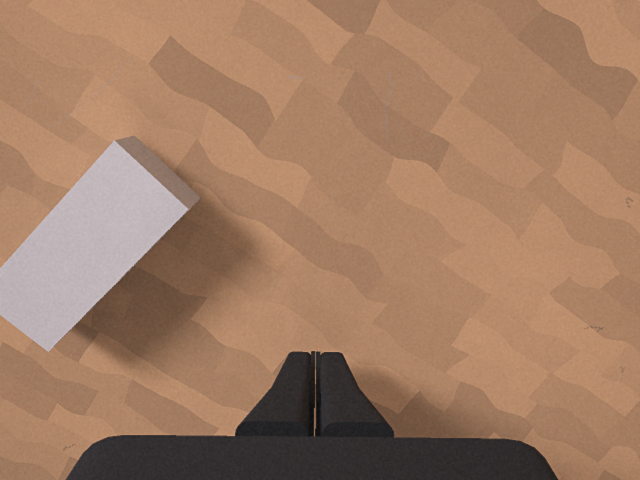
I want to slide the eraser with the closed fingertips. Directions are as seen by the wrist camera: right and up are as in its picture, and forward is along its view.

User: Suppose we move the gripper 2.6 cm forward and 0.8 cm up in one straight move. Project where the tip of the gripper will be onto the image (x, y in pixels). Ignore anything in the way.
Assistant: (316, 323)

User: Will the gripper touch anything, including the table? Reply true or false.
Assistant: true
